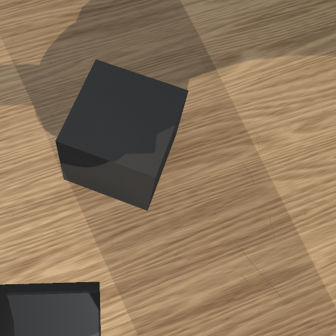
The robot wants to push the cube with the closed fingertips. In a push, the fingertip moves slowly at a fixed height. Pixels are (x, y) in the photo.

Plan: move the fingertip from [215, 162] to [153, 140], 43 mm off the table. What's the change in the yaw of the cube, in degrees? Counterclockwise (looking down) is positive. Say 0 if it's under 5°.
0

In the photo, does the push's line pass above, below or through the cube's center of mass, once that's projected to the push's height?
Through it

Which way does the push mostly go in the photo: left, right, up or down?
left
